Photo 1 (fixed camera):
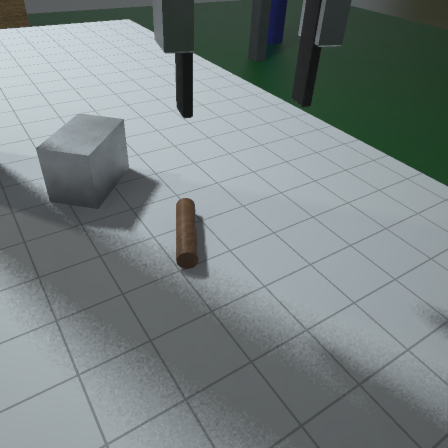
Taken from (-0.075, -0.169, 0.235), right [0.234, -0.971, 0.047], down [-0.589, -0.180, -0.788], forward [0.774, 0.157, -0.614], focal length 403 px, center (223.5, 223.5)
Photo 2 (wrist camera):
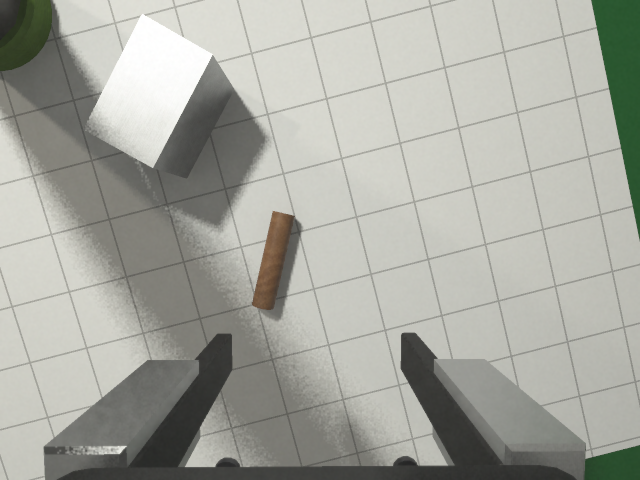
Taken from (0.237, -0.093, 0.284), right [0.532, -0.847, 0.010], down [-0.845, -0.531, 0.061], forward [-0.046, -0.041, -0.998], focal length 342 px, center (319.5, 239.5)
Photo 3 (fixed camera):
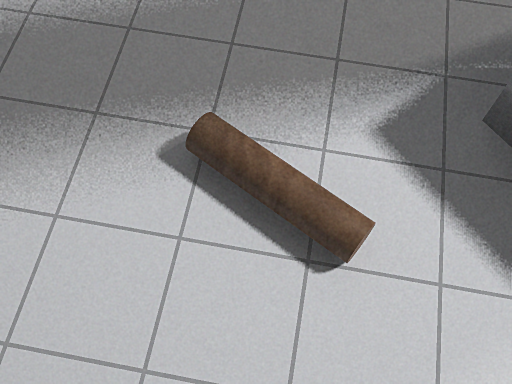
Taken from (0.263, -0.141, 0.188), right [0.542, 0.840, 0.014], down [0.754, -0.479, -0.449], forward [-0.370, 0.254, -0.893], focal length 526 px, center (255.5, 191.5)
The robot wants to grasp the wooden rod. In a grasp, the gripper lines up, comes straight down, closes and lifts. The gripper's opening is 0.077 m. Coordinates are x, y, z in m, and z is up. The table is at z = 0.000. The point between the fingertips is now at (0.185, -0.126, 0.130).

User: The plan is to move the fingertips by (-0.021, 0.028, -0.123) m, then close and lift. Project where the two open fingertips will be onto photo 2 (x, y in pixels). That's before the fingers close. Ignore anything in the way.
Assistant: (227, 297) and (321, 297)

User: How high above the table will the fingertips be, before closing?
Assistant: 0.007 m

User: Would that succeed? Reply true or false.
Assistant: true
